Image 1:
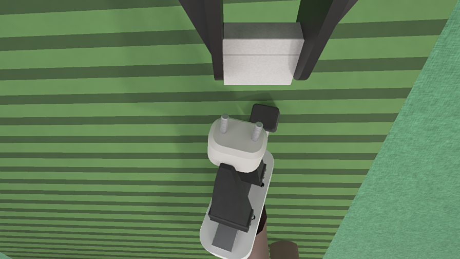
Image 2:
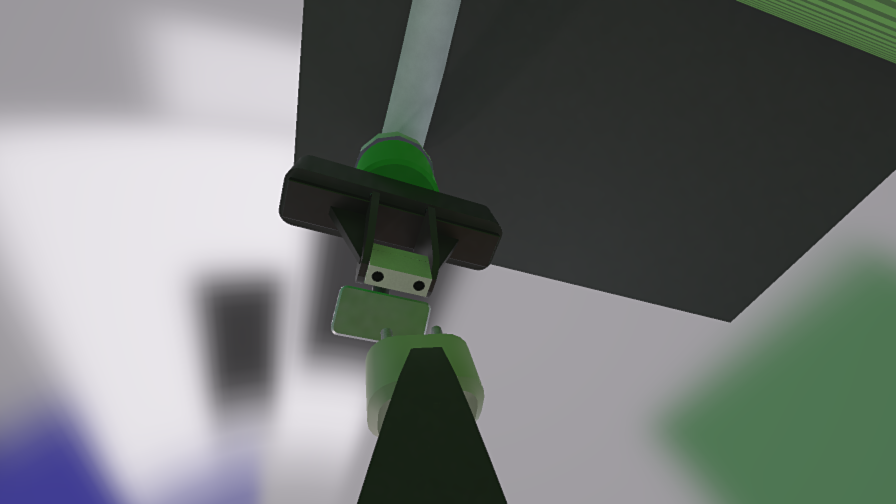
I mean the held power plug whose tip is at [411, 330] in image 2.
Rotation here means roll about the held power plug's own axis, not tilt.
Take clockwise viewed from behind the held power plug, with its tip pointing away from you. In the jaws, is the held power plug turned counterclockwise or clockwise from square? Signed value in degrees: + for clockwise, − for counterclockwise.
6

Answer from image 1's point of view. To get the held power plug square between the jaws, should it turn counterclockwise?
no

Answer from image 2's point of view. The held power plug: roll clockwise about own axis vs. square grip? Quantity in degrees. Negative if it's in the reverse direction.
6

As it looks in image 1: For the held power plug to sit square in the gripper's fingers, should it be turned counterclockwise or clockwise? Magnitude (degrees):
6° clockwise
